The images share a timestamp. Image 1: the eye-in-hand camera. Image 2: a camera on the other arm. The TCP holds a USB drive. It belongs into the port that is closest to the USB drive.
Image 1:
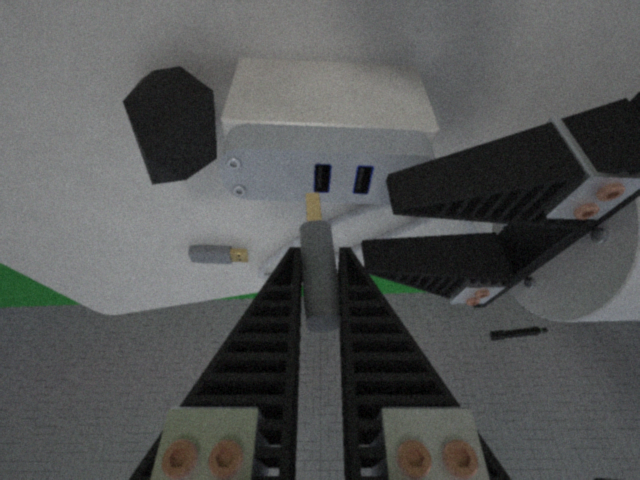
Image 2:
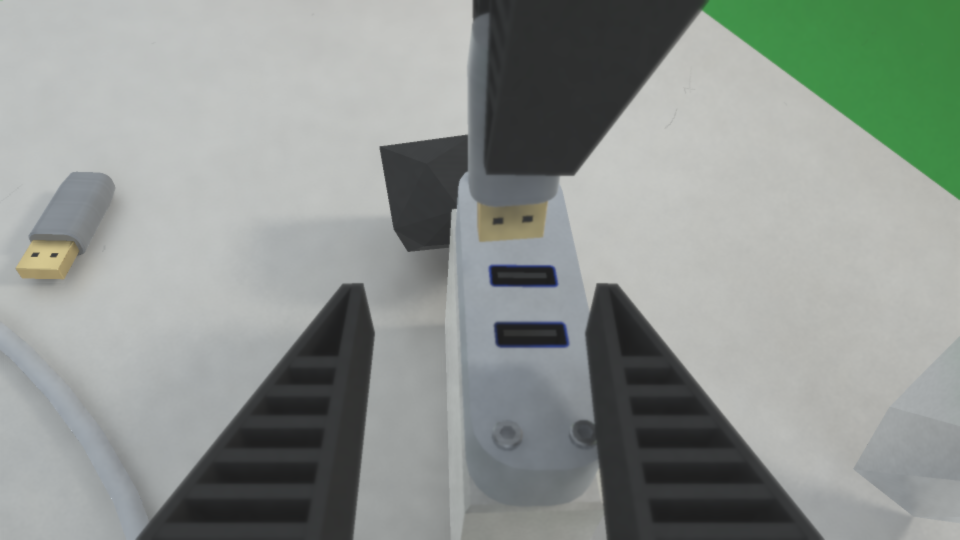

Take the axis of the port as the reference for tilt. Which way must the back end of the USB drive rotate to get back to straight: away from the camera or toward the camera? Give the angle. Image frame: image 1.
Toward the camera, 5°

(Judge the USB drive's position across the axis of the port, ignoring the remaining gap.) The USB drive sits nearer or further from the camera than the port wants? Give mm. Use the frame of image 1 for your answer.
Further, 3 mm.

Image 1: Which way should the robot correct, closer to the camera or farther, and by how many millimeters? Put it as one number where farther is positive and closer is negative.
-3 mm

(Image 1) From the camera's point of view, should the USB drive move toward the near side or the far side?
Toward the near side.

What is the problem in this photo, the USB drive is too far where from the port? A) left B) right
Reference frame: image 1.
A

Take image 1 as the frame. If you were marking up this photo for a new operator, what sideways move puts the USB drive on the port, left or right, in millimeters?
Right, 3 mm

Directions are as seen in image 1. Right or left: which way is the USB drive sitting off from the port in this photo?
left

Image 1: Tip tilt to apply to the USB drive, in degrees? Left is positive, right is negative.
-5°

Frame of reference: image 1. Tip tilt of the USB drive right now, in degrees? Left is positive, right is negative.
+5°

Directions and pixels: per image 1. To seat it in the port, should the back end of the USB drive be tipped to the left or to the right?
left

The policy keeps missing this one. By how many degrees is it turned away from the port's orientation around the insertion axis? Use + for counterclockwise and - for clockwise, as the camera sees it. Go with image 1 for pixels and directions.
3°
